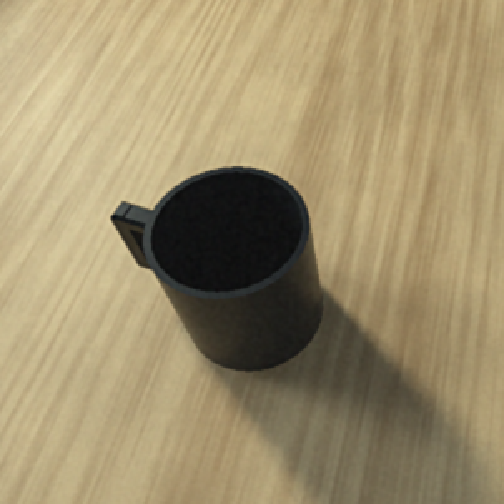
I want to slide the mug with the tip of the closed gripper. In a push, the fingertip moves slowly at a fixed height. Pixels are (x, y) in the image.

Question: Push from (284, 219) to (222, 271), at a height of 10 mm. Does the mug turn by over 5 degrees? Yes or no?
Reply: Yes
